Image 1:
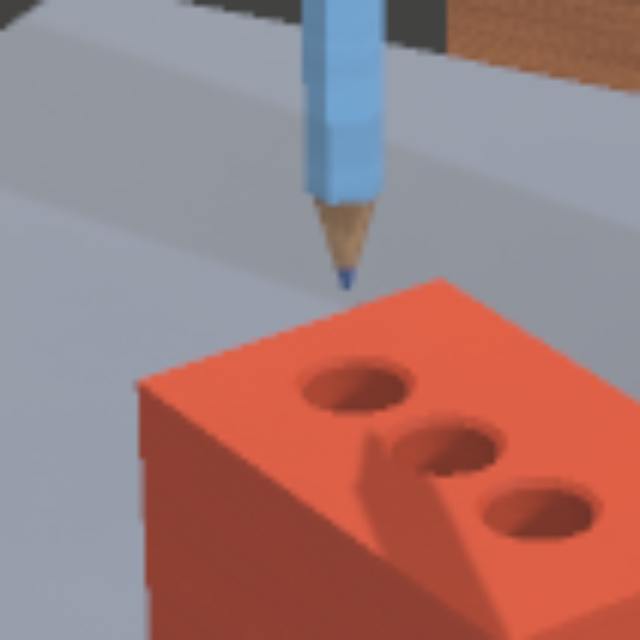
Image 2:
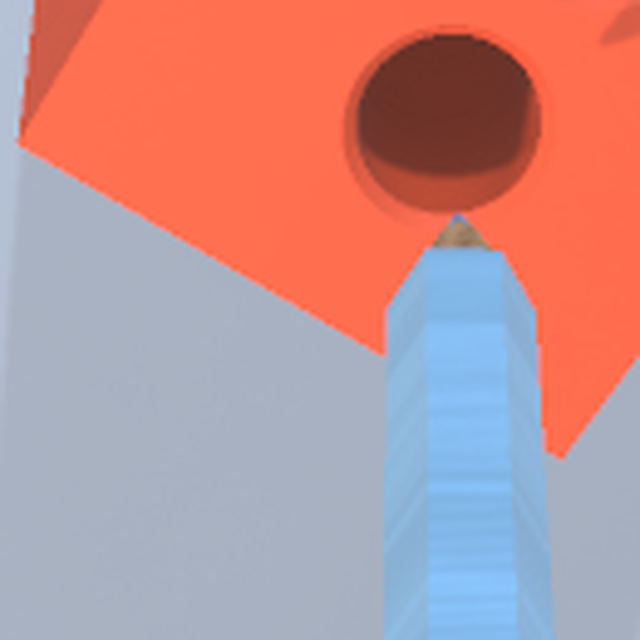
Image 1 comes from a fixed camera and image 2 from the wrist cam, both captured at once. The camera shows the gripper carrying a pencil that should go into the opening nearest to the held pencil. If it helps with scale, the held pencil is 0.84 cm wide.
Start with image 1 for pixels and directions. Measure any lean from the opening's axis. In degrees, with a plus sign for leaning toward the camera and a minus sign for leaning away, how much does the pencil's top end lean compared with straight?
-2°

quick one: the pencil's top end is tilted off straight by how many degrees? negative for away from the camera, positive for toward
-2°

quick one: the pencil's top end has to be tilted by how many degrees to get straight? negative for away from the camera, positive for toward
+2°

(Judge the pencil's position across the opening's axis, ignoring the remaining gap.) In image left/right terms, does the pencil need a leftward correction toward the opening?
No

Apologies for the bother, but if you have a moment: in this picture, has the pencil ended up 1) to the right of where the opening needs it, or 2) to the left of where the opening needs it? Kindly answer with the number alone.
2

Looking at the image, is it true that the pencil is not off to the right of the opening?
Yes
